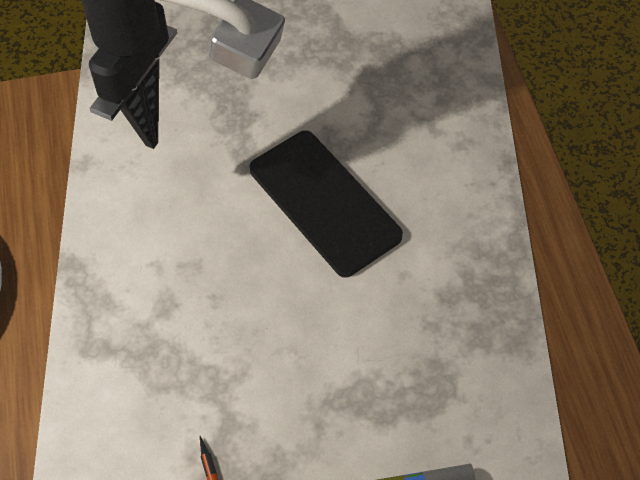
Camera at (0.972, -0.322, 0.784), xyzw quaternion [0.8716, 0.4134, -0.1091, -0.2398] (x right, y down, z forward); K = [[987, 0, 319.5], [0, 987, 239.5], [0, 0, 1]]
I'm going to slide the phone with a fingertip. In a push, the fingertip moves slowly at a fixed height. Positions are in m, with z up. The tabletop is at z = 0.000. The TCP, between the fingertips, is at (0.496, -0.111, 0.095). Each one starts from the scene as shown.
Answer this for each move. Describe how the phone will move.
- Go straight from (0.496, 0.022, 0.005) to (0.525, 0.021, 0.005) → It slides along with almost no turn.
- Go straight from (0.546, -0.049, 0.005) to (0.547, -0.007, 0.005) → It slides, and turns clockwise by about 15° (seen from above).
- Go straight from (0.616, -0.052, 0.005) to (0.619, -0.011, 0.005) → It slides, and turns counterclockwise by about 15° (seen from above).
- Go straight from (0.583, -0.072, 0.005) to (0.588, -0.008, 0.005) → It slides along with almost no turn.
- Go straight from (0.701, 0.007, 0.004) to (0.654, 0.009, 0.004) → It slides along with almost no turn.
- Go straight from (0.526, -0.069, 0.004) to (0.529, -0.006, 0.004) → It slides, and turns clockwise by about 15° (seen from above).
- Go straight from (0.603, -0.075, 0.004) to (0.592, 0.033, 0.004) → It slides, and turns counterclockwise by about 25° (seen from above).
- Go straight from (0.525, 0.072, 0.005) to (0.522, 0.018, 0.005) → It slides, and turns counterclockwise by about 15° (seen from above).
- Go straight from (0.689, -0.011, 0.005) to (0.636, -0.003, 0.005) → It slides along with almost no turn.
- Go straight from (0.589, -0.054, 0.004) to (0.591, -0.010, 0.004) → It slides along with almost no turn.
